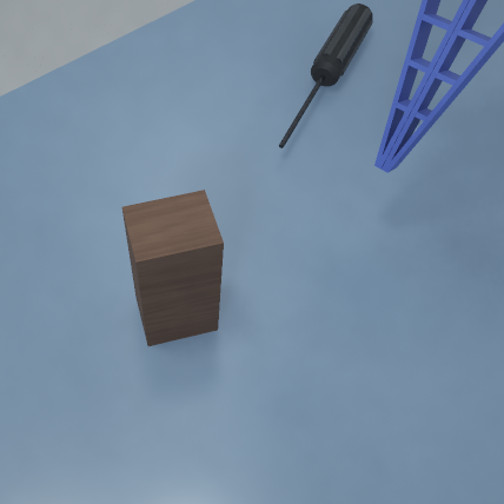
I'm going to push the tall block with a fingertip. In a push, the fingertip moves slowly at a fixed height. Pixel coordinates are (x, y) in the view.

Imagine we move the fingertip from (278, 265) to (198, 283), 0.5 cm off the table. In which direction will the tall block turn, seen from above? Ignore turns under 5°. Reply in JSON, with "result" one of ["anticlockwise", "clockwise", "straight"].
{"result": "anticlockwise"}
